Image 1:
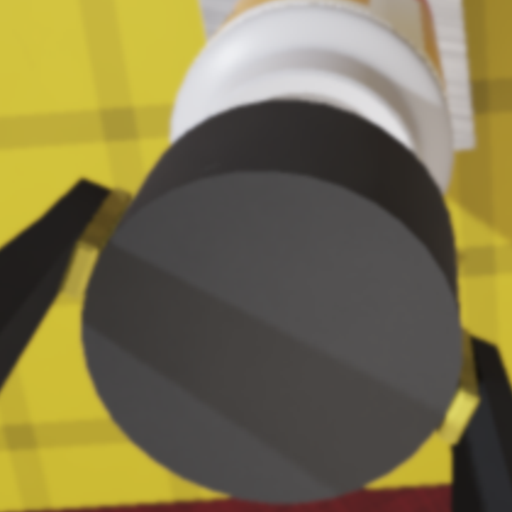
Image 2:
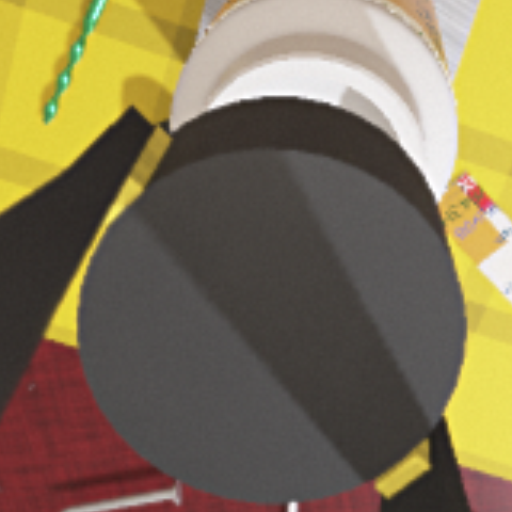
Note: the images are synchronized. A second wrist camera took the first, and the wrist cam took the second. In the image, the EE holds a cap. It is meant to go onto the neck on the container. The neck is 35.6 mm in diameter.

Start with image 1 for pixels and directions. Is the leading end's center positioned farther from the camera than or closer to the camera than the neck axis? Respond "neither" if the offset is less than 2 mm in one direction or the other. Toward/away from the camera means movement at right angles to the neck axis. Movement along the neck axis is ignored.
neither
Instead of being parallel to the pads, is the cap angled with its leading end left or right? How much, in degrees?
0°
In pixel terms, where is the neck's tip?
(304, 187)
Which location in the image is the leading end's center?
(293, 254)
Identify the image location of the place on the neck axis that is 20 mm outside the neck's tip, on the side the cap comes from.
(294, 236)
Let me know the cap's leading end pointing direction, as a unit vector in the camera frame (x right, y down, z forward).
[0.02, -0.46, 0.89]
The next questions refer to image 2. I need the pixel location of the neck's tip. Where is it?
(307, 173)
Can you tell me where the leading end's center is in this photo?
(282, 257)
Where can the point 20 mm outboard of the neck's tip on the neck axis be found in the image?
(297, 221)
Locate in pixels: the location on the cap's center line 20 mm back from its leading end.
(275, 323)
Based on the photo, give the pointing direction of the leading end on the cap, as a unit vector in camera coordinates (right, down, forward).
[-0.04, -0.38, 0.92]
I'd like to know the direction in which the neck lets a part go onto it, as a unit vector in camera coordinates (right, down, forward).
[0.00, -0.41, 0.91]
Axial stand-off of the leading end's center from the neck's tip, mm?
29.8 mm
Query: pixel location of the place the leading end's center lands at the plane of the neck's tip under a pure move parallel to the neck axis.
(298, 179)
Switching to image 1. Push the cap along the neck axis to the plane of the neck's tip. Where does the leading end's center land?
(309, 178)
